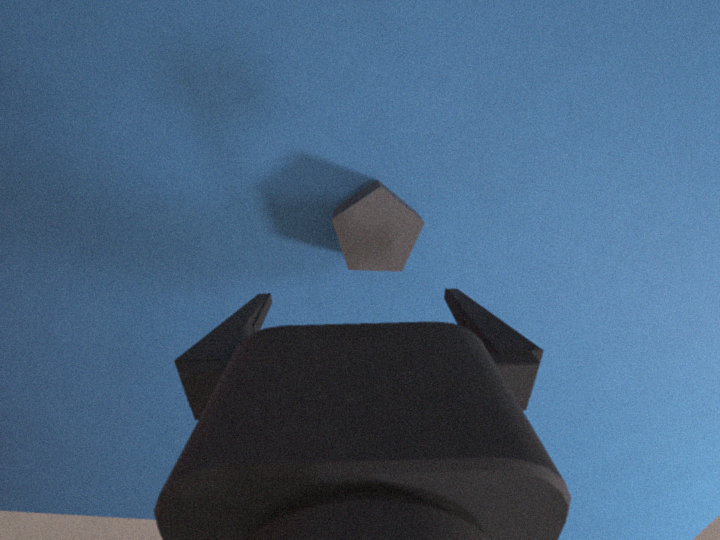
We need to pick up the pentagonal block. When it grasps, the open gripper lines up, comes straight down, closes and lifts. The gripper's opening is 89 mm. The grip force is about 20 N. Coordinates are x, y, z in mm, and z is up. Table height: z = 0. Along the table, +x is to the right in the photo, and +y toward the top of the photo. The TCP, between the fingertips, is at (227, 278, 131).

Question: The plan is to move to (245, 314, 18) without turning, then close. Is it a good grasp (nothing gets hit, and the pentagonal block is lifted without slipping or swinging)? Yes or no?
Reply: No
